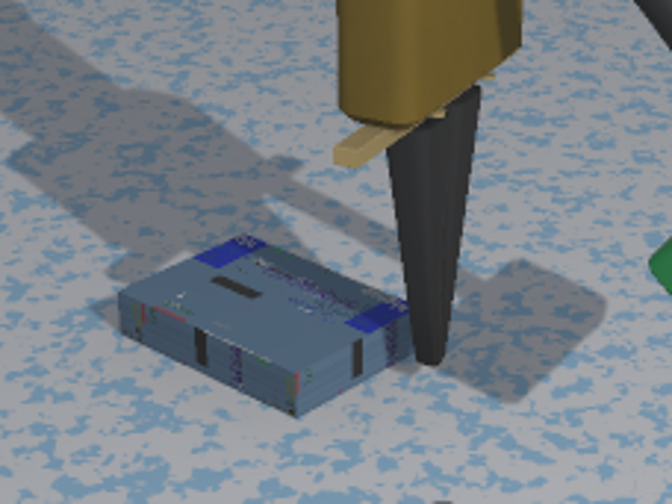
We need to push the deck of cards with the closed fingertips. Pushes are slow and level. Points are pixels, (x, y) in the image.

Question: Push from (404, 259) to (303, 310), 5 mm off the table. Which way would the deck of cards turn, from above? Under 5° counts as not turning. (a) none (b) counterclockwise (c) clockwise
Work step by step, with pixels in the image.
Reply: In the image, it goes mostly left.
The center of mass is at (268, 320). Projected to the push's height, it's at (268, 330).
The push's line passes through the center of mass.
Pushing left, through the center of mass, slides it with almost no turn.
Answer: a
